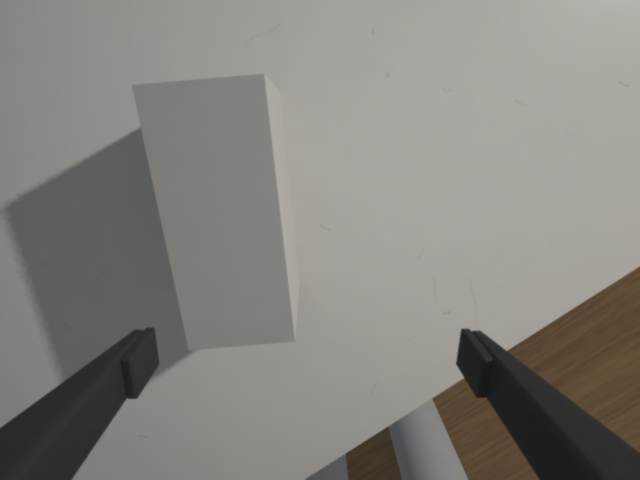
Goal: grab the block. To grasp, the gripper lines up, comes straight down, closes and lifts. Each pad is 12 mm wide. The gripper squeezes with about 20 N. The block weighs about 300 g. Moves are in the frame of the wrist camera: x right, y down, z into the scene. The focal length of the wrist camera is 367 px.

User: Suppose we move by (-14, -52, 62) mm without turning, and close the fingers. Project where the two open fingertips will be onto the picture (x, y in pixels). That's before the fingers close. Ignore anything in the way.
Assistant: (187, 186) and (374, 189)

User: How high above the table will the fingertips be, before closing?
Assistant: 43 mm

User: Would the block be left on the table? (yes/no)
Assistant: yes

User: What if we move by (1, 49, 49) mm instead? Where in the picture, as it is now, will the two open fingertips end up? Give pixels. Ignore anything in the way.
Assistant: (214, 430) and (416, 429)

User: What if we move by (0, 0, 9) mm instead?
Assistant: (171, 337) and (446, 337)

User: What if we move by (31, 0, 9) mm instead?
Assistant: (276, 336) and (549, 337)

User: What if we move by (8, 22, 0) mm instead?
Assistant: (187, 425) and (486, 424)
